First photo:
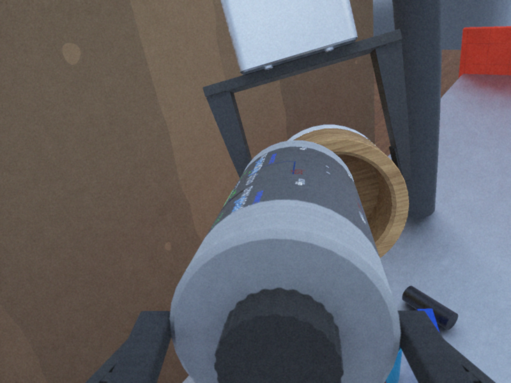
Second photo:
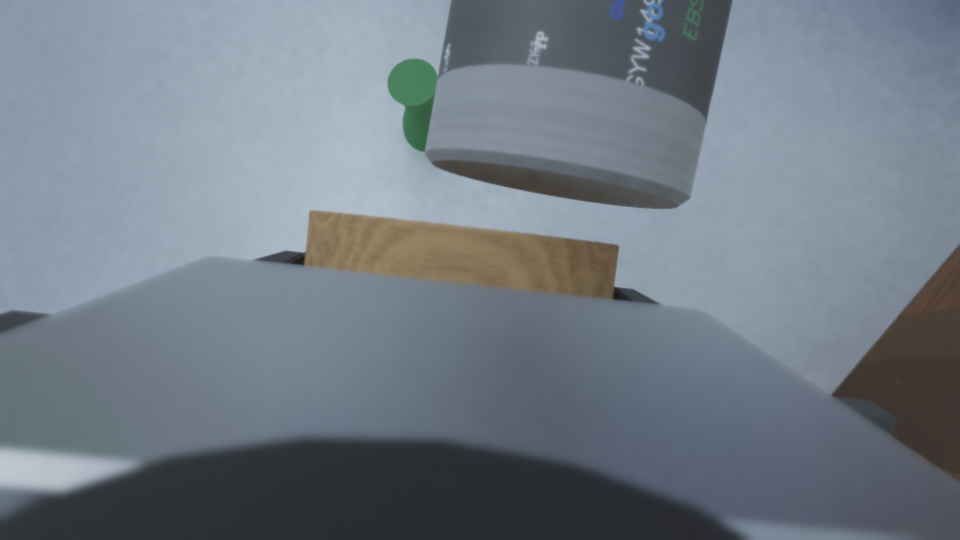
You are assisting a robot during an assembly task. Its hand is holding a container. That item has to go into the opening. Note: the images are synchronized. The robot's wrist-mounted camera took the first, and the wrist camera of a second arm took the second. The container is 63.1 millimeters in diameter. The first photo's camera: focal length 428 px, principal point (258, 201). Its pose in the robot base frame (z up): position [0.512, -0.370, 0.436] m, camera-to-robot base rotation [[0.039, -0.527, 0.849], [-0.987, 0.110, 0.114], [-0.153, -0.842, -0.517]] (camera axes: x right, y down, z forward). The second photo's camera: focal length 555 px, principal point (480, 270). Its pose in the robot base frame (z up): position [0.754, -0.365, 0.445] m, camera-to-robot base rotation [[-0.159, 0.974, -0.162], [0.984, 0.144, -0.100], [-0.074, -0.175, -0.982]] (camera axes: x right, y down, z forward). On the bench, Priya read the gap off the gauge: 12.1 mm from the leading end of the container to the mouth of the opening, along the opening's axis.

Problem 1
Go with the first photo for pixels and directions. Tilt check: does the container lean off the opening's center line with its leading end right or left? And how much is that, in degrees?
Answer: 4° right
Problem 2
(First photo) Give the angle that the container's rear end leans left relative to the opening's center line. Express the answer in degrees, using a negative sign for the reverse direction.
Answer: 4
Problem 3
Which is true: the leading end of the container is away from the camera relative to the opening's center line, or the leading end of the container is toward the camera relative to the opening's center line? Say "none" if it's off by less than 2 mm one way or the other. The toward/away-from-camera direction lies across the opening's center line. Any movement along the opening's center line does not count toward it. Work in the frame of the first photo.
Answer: Toward
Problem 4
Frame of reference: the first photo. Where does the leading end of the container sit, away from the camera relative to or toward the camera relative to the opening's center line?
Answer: Toward
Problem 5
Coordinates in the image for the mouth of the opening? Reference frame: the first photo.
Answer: (336, 209)
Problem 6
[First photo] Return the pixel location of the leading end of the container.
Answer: (296, 197)
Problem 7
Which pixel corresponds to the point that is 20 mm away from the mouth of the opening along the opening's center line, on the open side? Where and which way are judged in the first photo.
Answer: (340, 222)
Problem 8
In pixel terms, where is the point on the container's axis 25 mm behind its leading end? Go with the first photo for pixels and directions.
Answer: (294, 213)
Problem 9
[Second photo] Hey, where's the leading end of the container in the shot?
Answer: (551, 186)
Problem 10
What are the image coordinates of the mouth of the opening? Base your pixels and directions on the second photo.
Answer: (465, 228)
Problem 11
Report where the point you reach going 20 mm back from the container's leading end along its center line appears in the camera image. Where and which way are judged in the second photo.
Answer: (567, 103)
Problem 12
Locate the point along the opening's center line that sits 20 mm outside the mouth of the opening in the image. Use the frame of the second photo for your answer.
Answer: (474, 154)
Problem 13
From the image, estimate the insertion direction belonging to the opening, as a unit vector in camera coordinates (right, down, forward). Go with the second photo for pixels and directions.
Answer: [-0.11, 0.99, 0.06]
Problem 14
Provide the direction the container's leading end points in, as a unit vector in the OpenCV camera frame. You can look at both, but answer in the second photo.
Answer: [-0.18, 0.98, 0.08]
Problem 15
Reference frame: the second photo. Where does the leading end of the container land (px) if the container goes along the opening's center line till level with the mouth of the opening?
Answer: (545, 236)
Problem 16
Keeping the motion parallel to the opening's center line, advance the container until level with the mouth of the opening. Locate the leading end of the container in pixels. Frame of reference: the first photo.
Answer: (295, 190)
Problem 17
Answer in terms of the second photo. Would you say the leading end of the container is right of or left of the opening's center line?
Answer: Right
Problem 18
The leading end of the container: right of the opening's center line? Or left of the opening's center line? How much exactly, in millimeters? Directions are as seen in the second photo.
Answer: 20.7 mm right
